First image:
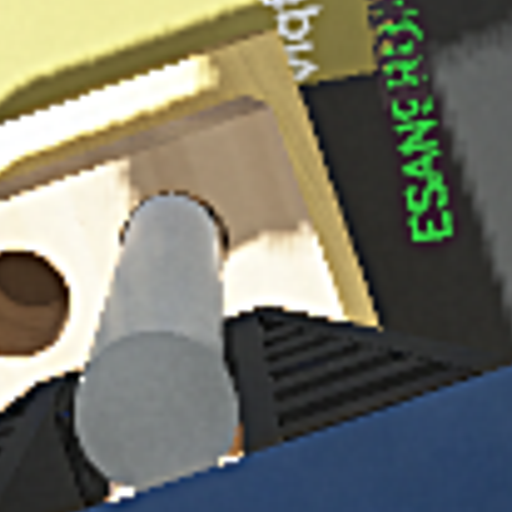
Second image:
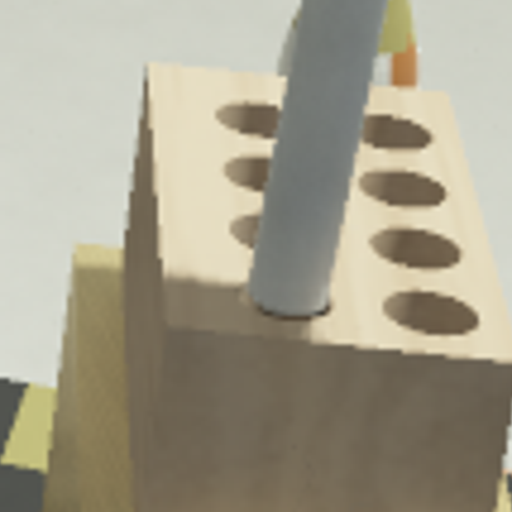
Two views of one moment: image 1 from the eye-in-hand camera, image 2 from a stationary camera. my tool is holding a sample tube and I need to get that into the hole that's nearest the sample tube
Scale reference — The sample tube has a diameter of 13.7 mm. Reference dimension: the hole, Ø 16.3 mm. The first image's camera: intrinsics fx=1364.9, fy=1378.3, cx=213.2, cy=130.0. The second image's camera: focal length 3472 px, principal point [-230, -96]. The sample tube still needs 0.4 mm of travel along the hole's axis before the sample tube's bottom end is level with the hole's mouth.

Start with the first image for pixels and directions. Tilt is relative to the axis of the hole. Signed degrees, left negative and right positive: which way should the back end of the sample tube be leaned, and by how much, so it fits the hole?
+2°
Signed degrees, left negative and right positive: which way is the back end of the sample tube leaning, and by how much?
-2°
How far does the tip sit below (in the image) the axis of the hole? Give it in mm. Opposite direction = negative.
-1.2
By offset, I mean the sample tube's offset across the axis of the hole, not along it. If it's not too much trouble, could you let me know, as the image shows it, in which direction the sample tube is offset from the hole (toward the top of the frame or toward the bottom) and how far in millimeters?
Toward the top of the frame, 1.2 mm
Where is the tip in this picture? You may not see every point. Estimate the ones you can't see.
[170, 239]
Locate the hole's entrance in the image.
[174, 247]
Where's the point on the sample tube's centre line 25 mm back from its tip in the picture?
[168, 271]
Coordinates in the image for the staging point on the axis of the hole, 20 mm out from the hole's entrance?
[178, 269]
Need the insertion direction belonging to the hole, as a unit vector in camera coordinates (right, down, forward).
[-0.06, -0.06, 1.00]
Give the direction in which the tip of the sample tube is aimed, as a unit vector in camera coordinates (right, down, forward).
[-0.02, -0.08, 1.00]
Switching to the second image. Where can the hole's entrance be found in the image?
[284, 298]
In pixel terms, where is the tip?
[286, 299]
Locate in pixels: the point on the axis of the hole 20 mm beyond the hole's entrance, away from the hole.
[300, 190]
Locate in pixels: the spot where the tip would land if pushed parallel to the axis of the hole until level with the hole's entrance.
[285, 301]
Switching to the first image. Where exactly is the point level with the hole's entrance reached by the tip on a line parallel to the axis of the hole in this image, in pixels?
[170, 239]
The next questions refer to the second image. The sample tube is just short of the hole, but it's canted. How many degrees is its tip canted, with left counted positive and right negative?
+3°
